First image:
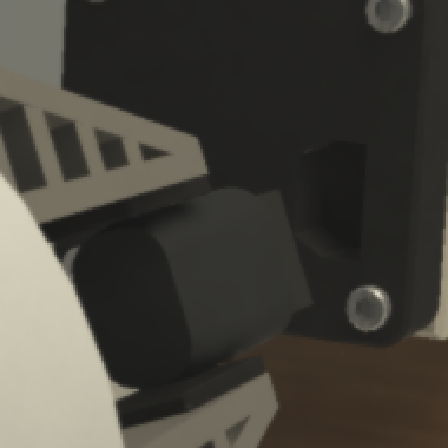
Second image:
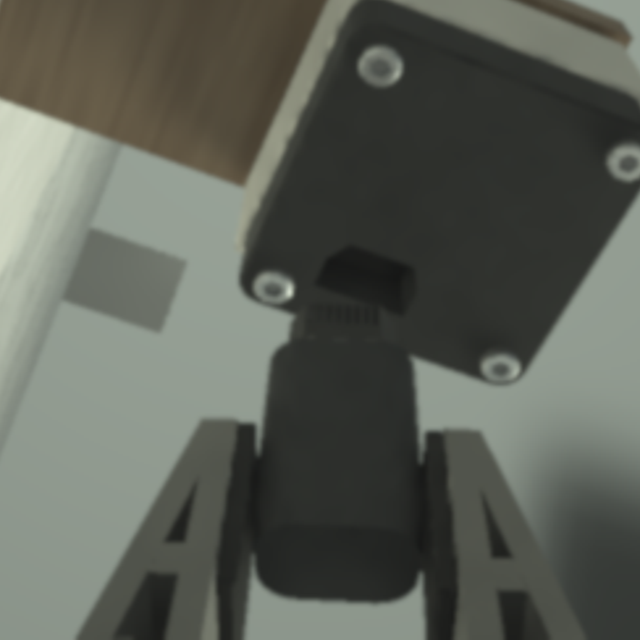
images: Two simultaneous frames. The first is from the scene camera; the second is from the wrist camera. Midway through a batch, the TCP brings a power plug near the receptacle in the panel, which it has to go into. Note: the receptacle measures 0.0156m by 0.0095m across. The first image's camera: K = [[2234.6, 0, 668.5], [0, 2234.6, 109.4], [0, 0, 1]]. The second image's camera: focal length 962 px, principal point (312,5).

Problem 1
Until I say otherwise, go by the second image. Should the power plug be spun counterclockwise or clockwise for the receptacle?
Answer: Clockwise
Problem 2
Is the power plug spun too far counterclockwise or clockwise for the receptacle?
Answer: Counterclockwise
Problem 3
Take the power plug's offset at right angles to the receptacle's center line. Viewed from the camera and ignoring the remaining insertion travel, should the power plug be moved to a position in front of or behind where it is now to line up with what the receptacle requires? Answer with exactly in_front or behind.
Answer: behind
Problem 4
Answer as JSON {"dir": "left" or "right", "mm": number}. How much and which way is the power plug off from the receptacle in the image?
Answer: {"dir": "left", "mm": 4}
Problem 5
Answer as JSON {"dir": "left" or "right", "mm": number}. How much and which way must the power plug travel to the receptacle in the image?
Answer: {"dir": "right", "mm": 4}
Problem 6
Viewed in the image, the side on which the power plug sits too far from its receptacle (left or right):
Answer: Left
